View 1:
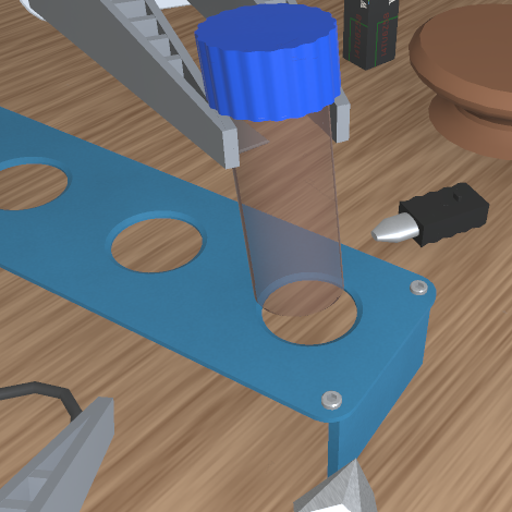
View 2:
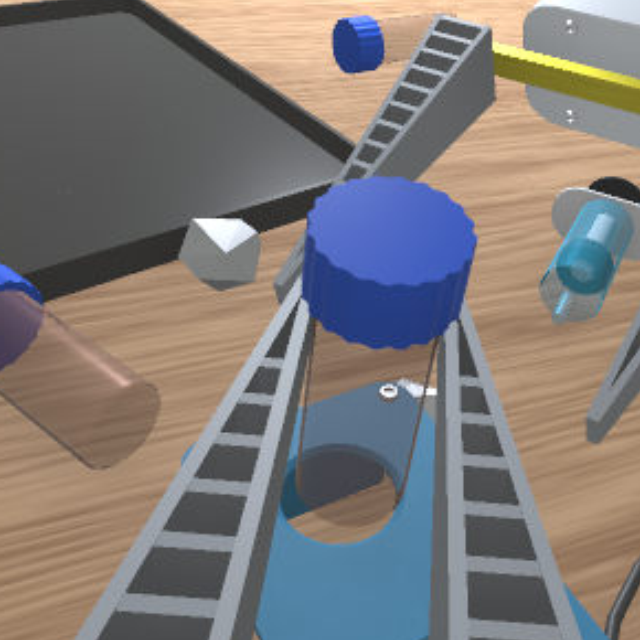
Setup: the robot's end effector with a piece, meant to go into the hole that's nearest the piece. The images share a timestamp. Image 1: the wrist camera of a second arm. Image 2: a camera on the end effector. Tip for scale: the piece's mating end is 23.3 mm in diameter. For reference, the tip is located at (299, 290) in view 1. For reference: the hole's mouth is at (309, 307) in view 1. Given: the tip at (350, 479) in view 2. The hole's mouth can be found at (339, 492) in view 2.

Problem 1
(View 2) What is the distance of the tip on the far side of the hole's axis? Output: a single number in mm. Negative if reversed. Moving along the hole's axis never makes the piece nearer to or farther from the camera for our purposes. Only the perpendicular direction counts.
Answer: -1.6
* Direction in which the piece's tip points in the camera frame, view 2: [-0.17, 0.83, 0.54]
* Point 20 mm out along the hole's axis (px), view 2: (346, 421)
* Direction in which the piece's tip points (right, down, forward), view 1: [0.03, 0.79, 0.61]
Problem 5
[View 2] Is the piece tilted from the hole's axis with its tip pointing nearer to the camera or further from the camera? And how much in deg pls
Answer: Further, 7.3°
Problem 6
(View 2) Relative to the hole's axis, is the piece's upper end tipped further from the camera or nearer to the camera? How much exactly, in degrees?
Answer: Nearer, 7.3°
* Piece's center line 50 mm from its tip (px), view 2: (379, 307)
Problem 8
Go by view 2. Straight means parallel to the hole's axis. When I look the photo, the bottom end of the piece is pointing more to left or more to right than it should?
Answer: left
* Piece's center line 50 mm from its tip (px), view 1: (276, 112)
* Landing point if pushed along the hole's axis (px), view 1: (299, 306)
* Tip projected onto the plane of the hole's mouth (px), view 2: (348, 498)
